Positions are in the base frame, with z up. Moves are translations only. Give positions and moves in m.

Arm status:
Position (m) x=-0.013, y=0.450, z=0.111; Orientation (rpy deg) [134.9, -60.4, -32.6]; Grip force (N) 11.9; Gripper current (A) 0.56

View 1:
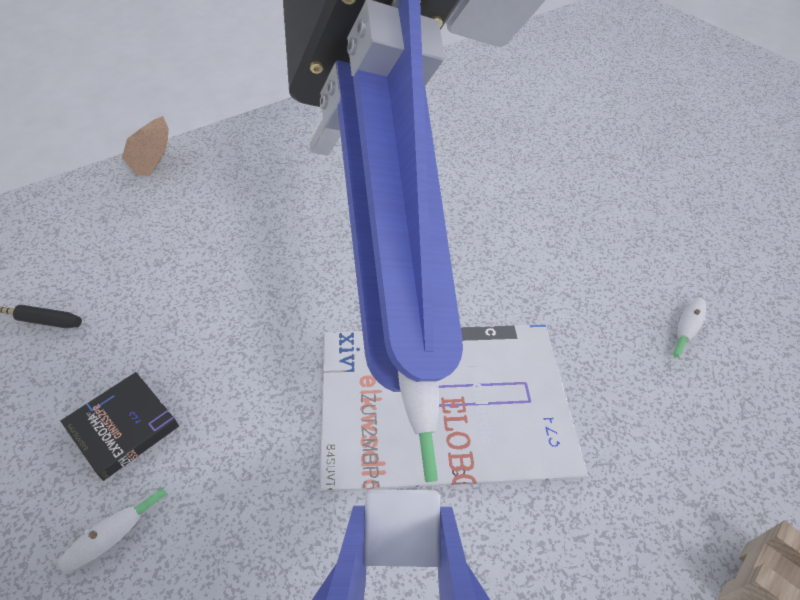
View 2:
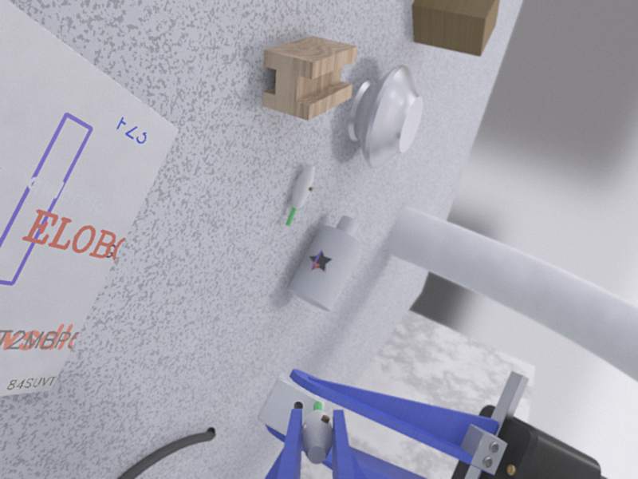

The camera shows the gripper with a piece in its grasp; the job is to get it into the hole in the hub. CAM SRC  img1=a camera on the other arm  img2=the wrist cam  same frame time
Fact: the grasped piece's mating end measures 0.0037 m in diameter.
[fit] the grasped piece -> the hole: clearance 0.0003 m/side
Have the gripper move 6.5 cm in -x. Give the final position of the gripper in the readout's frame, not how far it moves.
x=-0.078, y=0.450, z=0.111
